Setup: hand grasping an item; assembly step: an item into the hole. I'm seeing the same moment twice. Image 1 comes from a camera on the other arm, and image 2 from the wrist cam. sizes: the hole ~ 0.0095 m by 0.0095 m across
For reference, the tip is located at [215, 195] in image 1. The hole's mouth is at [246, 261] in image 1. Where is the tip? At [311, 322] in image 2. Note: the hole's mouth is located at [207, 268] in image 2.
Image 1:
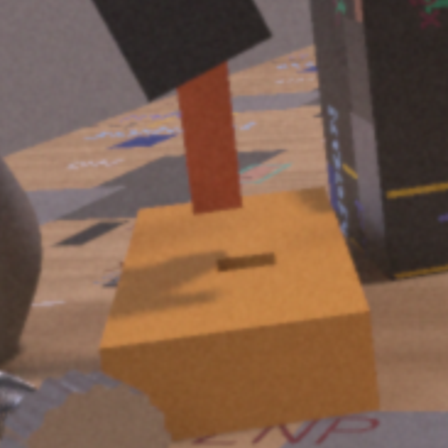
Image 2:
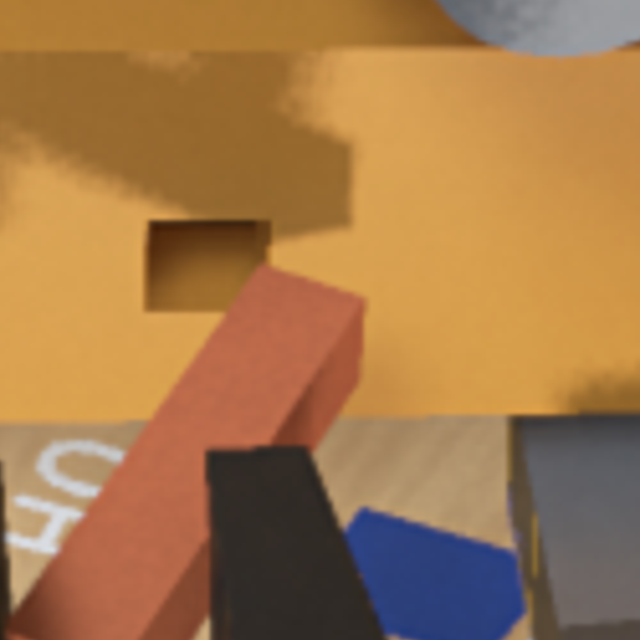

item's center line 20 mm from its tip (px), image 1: [204, 102]
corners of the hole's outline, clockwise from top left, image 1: [218, 258], [274, 251], [276, 264], [217, 272]
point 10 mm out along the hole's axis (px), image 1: [240, 202]
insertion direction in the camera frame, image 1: [0.10, 0.99, 0.08]
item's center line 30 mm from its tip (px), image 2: [125, 597]
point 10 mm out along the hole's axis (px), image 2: [215, 358]
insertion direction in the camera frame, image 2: [-0.06, -0.76, 0.65]
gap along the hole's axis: 10 mm
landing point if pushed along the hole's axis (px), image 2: [299, 228]
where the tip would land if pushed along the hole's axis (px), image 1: [222, 255]
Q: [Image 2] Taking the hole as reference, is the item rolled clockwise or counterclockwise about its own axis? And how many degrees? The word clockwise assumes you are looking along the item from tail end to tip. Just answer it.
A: counterclockwise, 2°
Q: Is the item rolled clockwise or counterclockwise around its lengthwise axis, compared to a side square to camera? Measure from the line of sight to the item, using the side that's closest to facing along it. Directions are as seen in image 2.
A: counterclockwise
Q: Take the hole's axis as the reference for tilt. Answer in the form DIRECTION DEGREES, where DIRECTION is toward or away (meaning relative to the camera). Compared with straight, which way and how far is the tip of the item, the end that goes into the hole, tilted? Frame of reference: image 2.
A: away 4
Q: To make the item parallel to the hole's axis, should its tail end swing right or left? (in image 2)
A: right
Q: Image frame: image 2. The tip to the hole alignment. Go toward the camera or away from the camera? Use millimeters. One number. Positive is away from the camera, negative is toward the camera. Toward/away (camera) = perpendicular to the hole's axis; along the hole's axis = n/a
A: 3
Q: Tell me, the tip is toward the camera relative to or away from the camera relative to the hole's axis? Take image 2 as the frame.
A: toward
